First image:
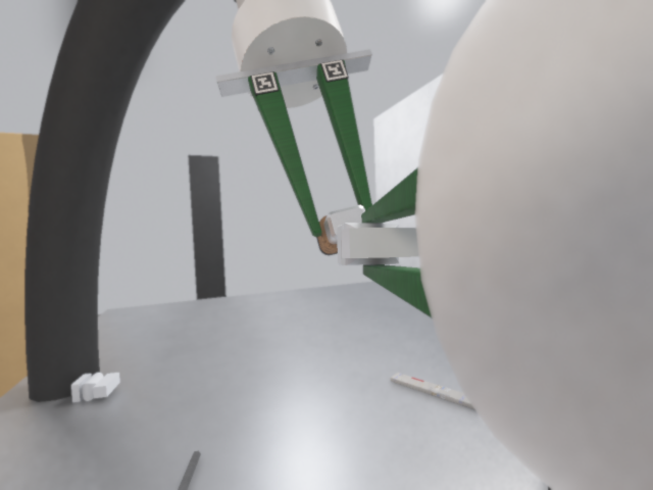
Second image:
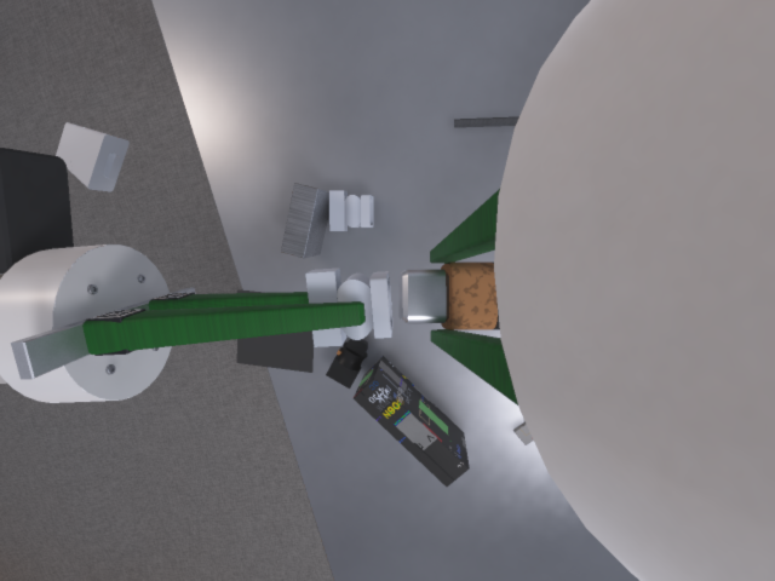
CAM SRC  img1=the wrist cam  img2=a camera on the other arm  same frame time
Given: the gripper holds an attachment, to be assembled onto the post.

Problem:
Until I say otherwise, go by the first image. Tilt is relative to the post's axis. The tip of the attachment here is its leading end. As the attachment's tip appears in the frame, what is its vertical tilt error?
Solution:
Tip tilted up

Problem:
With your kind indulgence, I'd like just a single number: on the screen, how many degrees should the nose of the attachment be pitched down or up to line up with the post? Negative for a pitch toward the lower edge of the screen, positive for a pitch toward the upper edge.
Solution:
-9°

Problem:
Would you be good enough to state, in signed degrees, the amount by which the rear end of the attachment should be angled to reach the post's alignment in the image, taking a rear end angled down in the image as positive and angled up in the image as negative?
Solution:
-9°

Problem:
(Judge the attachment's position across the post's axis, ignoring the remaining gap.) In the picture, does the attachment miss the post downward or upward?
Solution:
It misses downward in the picture.

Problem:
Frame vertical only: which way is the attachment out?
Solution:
Toward the bottom

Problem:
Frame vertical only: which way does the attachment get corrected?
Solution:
Toward the top

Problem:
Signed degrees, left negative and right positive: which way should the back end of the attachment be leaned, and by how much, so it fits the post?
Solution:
-5°

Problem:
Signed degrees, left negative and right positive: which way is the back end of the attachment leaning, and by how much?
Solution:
+5°

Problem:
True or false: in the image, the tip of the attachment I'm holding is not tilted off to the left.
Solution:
False

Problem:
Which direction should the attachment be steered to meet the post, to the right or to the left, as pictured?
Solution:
It should be steered to the left.

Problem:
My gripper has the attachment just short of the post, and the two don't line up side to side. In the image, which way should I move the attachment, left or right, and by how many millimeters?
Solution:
Left, 6.9 mm

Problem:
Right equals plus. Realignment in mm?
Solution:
-6.9 mm

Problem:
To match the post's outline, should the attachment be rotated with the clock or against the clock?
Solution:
against

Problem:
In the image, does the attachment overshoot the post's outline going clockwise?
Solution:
Yes.
